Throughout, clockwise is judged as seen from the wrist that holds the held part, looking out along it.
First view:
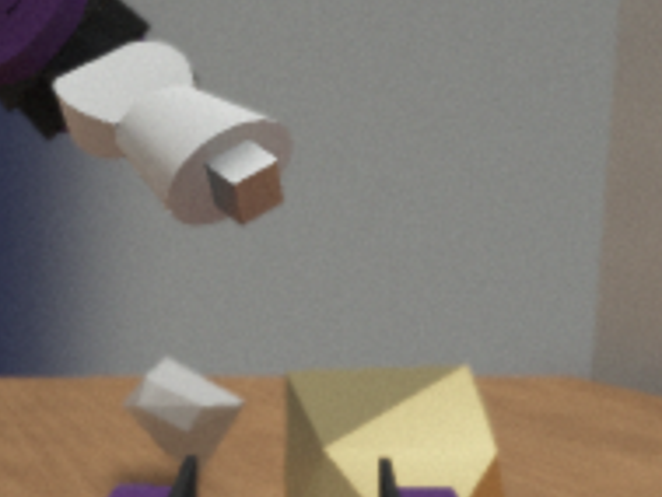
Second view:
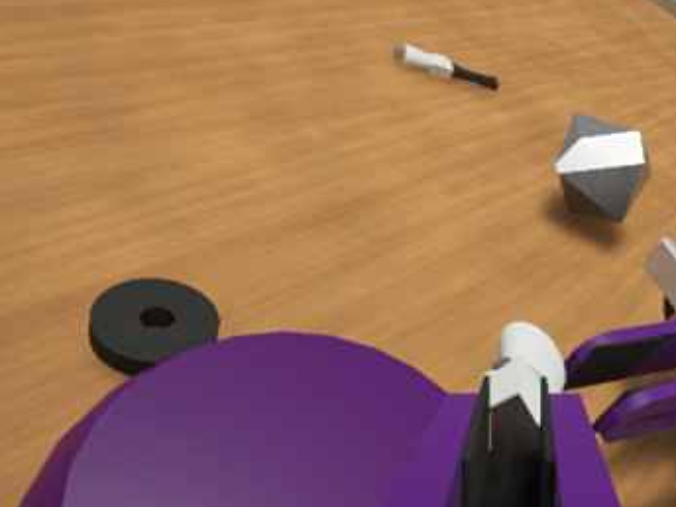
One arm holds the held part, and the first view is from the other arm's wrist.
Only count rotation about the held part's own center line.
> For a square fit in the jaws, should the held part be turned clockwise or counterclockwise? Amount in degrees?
clockwise, 29 degrees
